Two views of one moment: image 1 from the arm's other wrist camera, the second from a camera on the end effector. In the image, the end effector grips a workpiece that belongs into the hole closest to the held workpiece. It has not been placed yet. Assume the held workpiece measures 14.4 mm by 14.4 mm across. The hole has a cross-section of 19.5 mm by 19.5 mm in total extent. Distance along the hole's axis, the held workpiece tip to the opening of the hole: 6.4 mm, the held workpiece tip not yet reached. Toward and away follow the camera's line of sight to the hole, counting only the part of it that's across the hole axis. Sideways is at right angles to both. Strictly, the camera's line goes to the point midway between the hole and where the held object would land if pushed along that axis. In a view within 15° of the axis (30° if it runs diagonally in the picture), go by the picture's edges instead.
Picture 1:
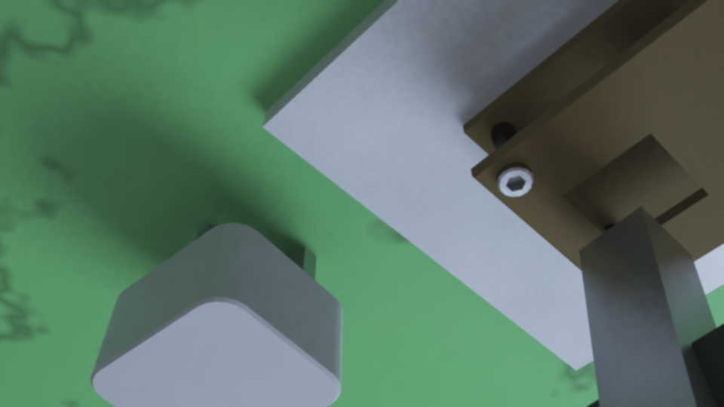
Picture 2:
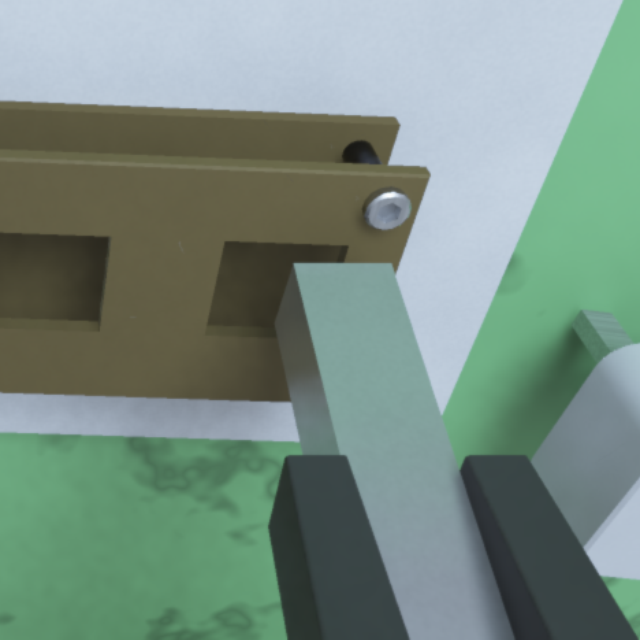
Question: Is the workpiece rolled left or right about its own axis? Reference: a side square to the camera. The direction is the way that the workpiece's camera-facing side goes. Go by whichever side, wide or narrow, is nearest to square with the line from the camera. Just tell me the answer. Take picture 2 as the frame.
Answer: Right
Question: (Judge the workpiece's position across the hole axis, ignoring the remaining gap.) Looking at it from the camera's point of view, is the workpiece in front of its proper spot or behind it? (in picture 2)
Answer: front
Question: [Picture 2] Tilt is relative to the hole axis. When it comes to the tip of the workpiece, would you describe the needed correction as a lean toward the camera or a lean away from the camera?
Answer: Away
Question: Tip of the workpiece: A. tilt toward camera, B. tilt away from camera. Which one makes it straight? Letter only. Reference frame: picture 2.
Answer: B
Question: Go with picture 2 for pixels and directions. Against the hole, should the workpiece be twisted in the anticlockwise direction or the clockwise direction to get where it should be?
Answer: clockwise
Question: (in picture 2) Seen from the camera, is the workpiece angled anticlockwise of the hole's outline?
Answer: Yes
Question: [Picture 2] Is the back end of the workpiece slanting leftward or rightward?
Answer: It slants leftward.
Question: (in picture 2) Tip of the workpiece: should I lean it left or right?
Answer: Left.
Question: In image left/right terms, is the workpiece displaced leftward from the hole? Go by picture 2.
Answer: No
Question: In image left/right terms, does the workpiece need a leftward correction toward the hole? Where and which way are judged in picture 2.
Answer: Yes
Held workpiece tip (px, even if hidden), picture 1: [634, 250]
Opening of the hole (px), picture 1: [635, 195]
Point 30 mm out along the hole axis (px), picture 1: [684, 309]
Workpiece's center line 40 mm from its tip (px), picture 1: [669, 398]
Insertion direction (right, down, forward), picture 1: [0.00, -0.61, 0.79]
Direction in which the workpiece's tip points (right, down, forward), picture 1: [0.15, -0.49, 0.86]
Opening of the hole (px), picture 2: [274, 292]
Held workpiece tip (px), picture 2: [329, 290]
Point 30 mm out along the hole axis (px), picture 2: [319, 429]
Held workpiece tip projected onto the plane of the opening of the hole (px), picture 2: [319, 265]
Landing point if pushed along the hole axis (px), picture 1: [625, 229]
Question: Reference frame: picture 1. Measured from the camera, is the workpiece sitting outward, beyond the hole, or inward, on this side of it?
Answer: Outward
